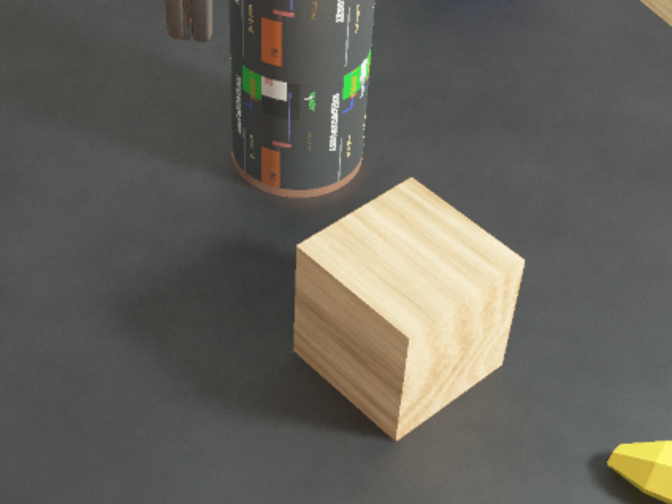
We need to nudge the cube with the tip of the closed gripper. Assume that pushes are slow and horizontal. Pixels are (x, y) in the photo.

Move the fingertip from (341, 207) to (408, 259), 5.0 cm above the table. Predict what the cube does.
It slides, and turns clockwise by about 20° (seen from above).
